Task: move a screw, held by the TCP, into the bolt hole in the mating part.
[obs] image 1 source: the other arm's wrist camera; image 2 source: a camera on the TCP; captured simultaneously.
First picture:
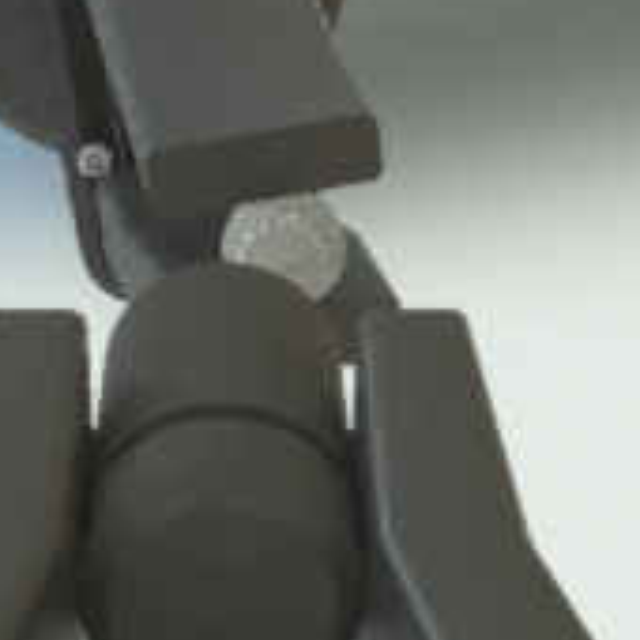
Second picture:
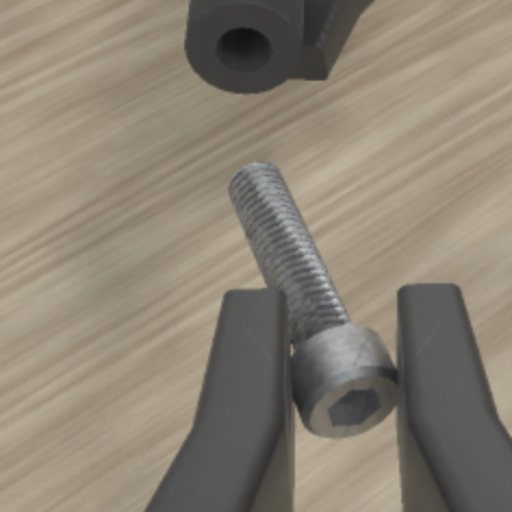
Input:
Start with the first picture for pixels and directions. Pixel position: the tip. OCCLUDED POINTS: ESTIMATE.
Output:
(282, 267)
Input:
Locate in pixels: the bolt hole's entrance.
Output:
(222, 369)
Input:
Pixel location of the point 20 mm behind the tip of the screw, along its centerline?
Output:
(283, 255)
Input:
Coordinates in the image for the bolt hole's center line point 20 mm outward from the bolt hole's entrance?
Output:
(222, 268)
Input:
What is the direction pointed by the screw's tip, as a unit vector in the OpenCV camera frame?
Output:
[-0.03, 0.02, -1.00]
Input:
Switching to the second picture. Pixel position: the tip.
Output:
(254, 182)
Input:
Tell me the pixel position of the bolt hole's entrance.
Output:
(243, 50)
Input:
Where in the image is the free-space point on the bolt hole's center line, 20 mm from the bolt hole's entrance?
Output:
(238, 141)
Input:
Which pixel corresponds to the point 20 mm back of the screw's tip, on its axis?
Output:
(300, 285)
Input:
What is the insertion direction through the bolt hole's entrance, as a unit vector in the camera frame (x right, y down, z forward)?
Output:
[-0.02, -0.70, 0.72]
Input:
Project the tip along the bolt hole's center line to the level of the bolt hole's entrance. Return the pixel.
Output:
(259, 75)
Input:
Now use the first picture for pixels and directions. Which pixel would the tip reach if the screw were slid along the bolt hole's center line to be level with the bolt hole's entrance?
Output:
(291, 384)
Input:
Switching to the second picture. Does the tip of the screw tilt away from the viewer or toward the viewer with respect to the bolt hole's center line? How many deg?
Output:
3 degrees away
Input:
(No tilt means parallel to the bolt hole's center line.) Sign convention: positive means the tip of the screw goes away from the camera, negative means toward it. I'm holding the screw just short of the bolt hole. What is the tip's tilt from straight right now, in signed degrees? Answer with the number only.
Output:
3
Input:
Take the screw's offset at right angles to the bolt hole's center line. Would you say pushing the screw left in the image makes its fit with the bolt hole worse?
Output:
No
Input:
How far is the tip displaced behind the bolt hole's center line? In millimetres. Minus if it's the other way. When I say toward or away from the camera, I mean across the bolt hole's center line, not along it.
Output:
+5
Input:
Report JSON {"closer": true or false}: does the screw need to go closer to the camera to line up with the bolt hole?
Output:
{"closer": true}
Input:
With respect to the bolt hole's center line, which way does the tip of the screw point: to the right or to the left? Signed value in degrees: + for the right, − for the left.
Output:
-18
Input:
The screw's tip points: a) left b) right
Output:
a
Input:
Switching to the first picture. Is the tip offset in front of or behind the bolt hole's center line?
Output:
behind
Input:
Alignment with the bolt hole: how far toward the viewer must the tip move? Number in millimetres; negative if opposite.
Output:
+1
